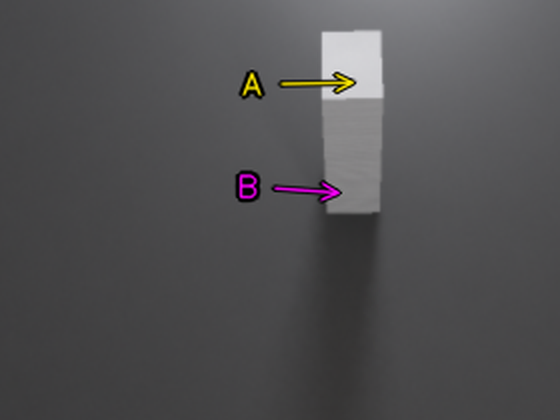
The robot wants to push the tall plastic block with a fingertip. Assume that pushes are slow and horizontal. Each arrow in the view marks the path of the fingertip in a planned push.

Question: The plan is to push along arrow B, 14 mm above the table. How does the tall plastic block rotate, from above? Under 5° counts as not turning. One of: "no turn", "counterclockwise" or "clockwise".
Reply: counterclockwise
